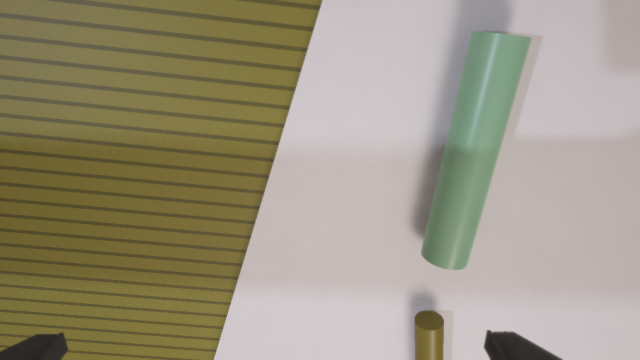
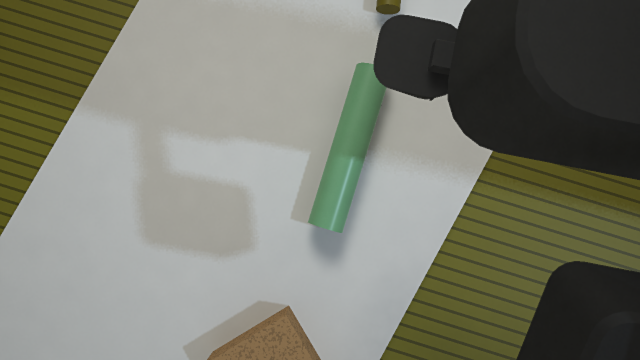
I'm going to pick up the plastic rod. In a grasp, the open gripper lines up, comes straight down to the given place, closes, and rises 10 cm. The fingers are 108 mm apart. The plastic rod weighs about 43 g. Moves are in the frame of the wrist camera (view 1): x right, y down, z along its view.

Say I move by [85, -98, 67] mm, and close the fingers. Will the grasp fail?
No.
